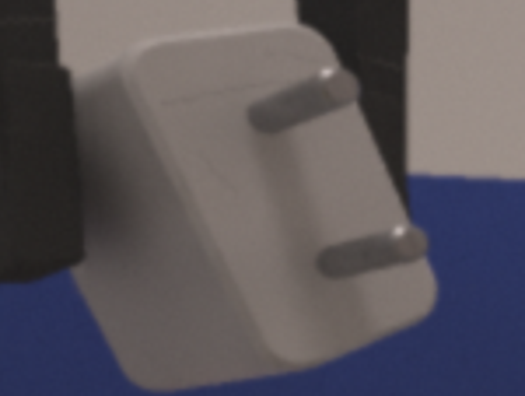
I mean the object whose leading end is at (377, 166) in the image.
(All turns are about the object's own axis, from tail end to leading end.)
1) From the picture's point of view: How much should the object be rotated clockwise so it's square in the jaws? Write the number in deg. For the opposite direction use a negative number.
18

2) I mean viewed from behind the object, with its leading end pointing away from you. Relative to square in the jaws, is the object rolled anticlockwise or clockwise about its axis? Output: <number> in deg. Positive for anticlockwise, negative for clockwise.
-18

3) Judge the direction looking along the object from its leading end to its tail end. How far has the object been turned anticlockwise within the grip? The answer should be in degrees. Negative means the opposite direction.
18

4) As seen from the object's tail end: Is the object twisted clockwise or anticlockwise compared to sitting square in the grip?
clockwise
